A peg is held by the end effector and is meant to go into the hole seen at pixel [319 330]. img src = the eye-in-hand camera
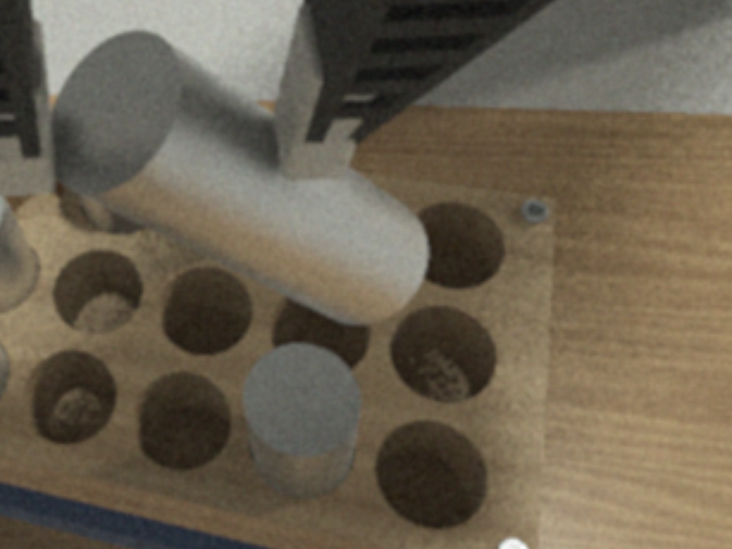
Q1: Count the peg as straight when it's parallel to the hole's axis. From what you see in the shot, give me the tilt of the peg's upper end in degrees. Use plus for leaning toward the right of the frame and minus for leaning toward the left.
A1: -30.5°
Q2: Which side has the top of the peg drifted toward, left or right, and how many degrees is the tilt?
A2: Left, 30.5°
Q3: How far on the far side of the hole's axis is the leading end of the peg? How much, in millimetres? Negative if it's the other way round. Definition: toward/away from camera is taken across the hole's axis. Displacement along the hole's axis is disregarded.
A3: -15.6
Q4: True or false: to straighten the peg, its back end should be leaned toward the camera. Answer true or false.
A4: false
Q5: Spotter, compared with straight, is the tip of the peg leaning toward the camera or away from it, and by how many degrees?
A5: Away from the camera, 8.2°
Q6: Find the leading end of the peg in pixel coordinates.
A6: (363, 259)
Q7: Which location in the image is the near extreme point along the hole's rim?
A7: (315, 378)
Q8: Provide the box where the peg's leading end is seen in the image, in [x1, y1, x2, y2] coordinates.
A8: [304, 196, 427, 324]
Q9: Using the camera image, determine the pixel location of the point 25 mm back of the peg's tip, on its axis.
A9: (294, 218)
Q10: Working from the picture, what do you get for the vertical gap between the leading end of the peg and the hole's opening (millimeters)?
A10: 84.7
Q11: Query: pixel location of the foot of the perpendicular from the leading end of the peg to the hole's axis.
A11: (325, 184)
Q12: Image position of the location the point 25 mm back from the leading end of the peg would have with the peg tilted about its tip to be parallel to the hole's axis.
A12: (371, 199)
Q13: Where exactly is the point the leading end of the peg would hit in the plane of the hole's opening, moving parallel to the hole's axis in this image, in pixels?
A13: (347, 390)
